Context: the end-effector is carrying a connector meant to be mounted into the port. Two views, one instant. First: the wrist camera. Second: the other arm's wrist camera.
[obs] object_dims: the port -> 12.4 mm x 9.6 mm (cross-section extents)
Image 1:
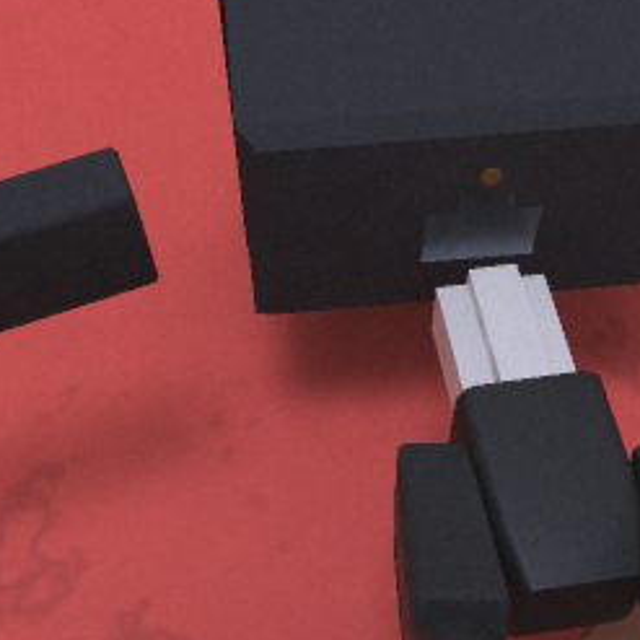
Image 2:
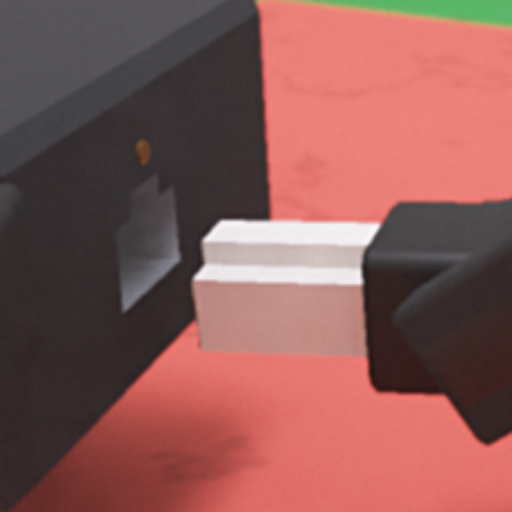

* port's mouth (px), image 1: [480, 234]
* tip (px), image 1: [485, 300]
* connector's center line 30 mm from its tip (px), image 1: [557, 543]
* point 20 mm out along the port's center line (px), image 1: [513, 390]
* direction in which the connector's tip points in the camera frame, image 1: [-0.16, -0.87, 0.47]
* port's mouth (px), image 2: [149, 246]
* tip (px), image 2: [215, 289]
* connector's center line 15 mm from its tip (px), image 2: [382, 294]
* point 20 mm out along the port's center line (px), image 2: [367, 265]
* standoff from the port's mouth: 6.0 mm
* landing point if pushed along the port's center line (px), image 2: [152, 284]
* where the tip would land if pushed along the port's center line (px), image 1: [476, 256]
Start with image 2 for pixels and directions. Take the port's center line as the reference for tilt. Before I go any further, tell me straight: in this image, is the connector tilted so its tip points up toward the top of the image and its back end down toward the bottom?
No
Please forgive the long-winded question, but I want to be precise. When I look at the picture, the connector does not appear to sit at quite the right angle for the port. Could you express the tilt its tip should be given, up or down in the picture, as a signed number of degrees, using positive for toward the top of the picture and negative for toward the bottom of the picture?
+3°
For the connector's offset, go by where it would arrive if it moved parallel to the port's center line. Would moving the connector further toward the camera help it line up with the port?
Yes
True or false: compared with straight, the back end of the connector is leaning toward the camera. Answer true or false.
false
